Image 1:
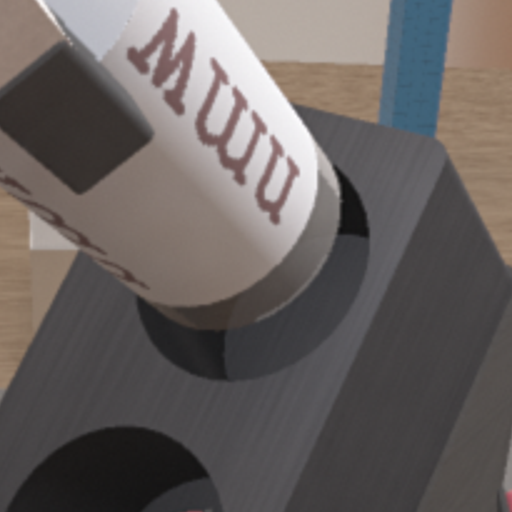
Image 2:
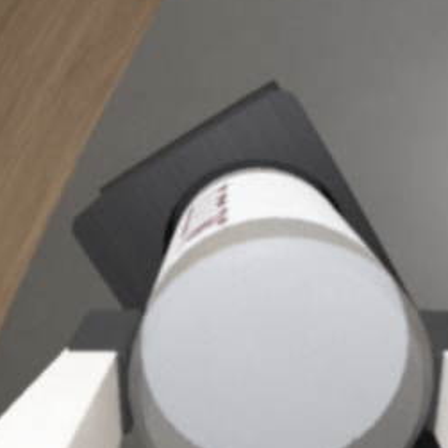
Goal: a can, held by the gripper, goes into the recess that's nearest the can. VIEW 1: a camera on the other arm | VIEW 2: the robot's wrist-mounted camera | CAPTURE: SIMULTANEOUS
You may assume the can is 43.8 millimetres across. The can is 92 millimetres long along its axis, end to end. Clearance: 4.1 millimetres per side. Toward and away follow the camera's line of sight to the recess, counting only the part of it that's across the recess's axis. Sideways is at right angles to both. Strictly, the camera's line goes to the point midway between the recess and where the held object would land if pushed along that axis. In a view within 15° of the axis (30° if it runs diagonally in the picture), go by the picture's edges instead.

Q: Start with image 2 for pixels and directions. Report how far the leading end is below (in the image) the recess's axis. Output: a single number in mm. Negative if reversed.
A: -2.9

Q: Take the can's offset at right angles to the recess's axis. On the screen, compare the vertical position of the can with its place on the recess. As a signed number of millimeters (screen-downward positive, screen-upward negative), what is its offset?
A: -2.9 mm

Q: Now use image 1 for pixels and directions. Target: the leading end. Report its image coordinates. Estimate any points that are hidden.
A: (237, 228)

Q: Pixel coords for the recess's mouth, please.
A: (248, 259)

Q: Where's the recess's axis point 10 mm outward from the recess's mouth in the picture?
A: (227, 238)

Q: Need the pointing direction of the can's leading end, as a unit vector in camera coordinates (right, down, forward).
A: [0.34, 0.33, 0.88]

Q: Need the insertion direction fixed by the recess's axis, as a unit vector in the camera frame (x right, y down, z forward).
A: [0.34, 0.33, 0.88]

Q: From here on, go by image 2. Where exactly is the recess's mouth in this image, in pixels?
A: (257, 252)

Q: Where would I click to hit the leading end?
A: (258, 250)

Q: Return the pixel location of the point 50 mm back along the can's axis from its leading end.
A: (268, 306)

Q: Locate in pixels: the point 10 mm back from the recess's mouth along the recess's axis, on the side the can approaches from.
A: (258, 261)

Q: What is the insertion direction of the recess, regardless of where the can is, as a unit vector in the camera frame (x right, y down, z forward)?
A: [-0.01, -0.37, 0.93]

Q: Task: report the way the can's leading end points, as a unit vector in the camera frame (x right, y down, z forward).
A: [-0.01, -0.37, 0.93]

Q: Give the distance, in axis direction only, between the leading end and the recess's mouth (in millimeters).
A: 10.5 mm

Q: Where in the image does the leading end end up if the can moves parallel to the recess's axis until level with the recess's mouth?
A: (257, 242)

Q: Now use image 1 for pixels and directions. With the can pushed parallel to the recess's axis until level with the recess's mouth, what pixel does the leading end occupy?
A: (259, 251)

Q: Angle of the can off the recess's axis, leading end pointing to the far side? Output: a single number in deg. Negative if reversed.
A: 0
